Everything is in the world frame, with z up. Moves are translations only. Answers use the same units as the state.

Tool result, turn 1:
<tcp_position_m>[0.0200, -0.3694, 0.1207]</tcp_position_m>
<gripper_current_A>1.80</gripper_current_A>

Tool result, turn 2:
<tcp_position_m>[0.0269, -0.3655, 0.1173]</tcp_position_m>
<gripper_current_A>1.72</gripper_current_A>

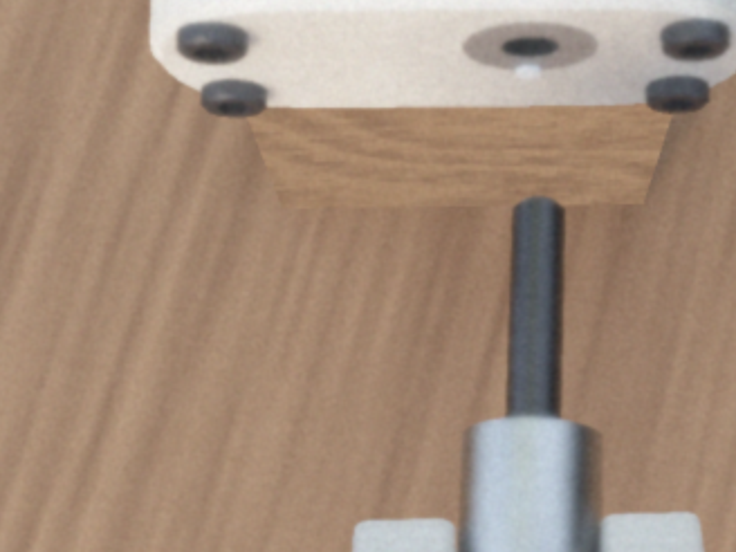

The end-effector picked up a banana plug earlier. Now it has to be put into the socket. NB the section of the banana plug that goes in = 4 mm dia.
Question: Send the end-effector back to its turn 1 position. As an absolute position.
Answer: [0.0200, -0.3694, 0.1207]
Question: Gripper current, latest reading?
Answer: 1.72 A
